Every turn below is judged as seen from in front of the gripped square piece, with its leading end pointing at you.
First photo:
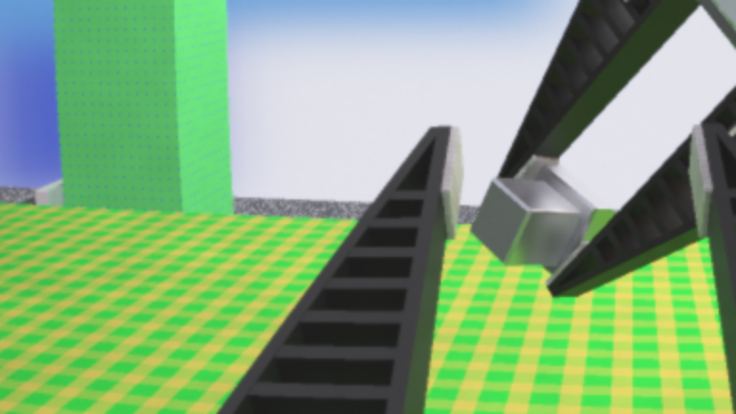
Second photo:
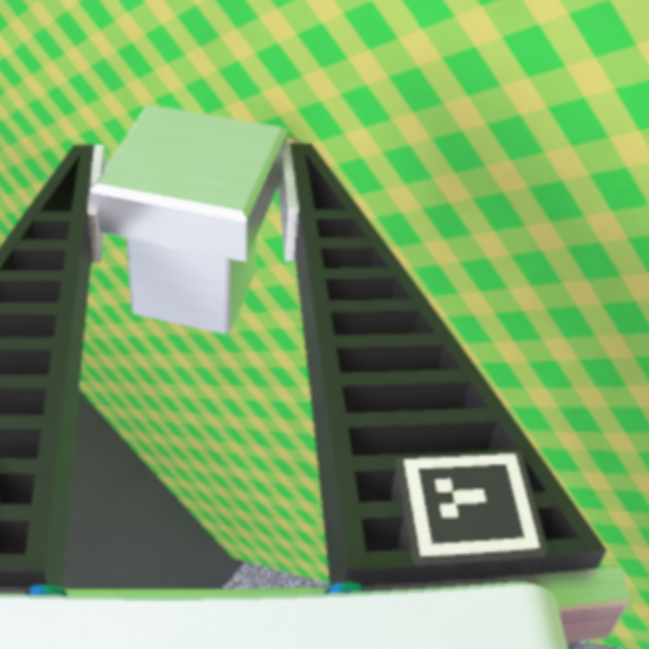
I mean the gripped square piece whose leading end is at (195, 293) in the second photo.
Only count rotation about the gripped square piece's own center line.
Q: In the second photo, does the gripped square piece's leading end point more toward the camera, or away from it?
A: away

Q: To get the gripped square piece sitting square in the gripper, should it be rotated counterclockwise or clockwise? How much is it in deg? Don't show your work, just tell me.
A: clockwise, 19°

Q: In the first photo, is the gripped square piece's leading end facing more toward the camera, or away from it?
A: toward

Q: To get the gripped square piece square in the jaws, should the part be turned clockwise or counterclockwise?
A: clockwise
